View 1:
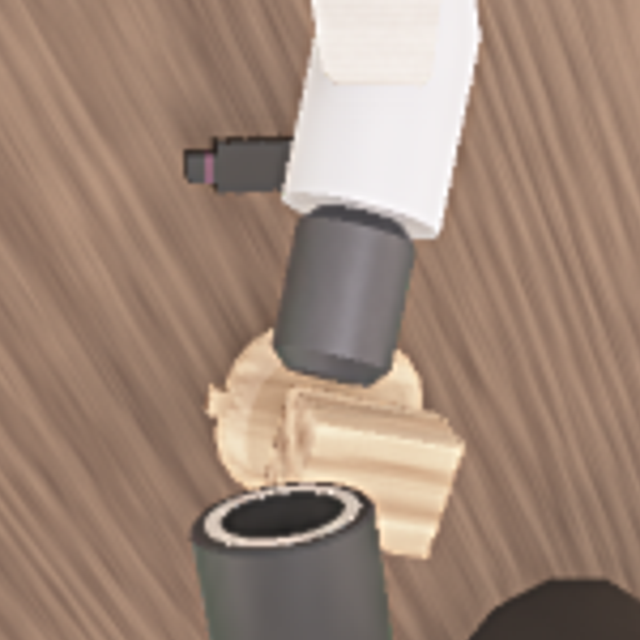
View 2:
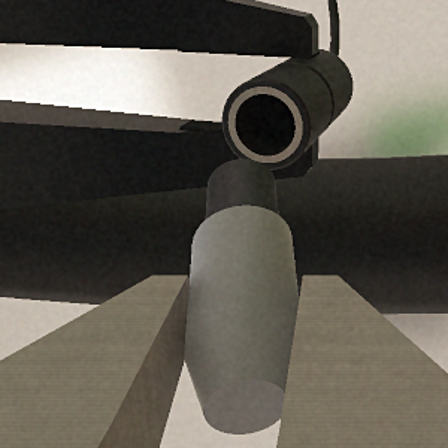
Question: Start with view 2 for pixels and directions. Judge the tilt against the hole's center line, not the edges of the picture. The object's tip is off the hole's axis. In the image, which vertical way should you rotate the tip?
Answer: Down

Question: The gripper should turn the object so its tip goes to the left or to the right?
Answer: So the tip goes to the right.

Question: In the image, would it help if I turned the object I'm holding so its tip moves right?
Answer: Yes

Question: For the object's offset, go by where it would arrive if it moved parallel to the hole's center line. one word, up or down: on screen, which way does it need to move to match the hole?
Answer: up

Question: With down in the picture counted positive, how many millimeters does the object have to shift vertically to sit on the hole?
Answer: -6 mm
